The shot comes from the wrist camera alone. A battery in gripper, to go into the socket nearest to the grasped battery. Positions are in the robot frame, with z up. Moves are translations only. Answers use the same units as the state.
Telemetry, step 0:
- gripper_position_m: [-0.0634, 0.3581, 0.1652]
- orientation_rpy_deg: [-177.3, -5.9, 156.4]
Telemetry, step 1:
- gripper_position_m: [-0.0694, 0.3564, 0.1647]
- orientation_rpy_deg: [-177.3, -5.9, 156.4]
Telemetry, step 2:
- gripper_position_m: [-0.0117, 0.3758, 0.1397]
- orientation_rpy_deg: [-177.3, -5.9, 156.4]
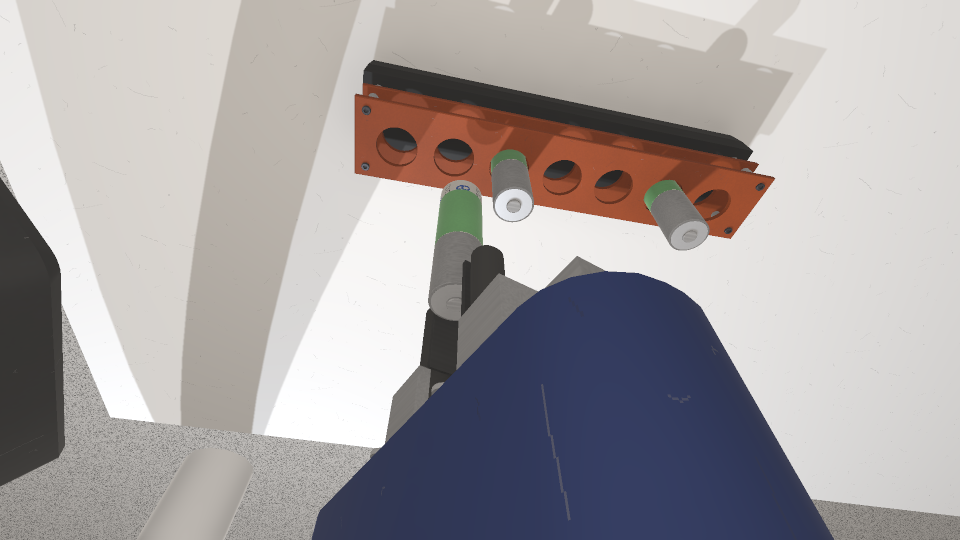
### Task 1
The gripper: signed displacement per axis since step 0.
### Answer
[0.0517, 0.0177, -0.0255]

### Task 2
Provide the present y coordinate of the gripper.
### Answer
0.3758 m
